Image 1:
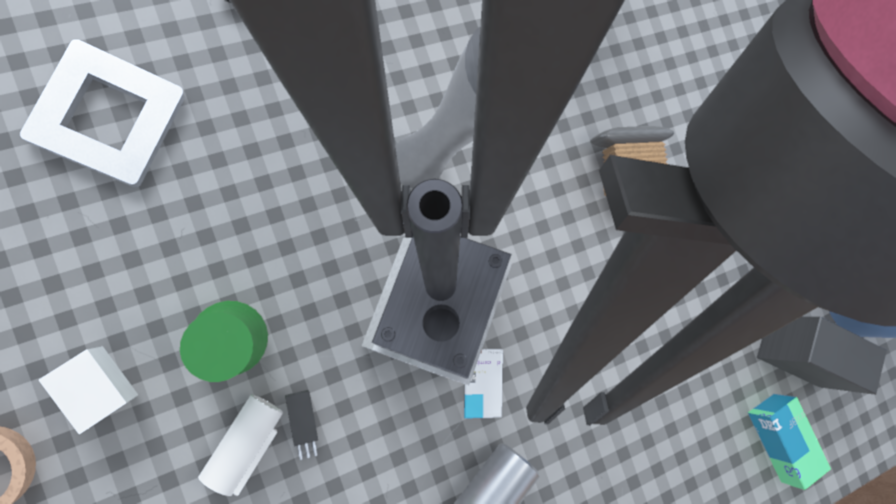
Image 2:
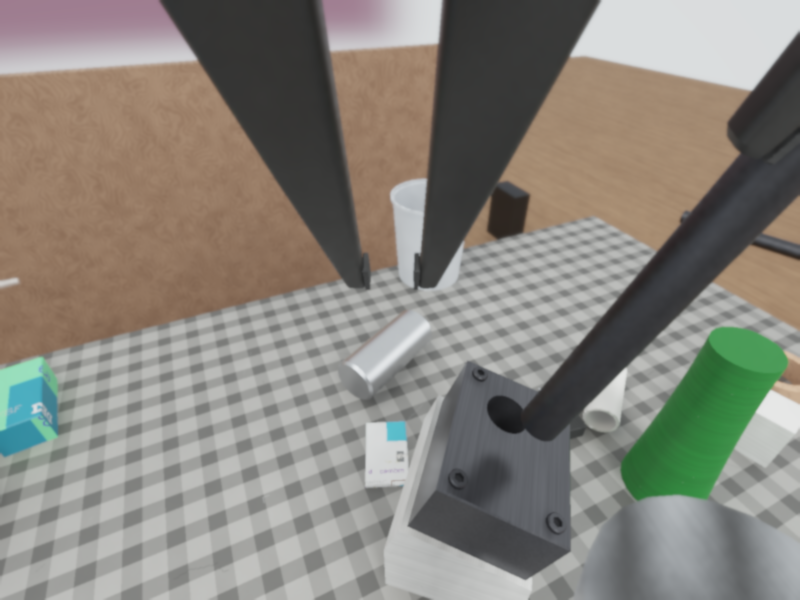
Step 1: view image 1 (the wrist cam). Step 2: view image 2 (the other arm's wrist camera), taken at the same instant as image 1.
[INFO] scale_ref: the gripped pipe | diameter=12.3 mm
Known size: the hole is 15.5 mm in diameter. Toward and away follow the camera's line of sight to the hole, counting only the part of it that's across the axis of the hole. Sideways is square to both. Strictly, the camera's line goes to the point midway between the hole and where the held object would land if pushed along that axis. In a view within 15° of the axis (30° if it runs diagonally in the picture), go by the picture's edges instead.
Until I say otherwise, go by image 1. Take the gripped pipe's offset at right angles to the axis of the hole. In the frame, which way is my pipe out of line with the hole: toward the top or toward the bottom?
top
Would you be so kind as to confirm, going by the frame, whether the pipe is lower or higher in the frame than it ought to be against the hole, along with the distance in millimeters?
Higher, 13.2 mm
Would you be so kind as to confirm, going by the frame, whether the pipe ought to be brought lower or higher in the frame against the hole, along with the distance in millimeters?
Lower, 13.2 mm
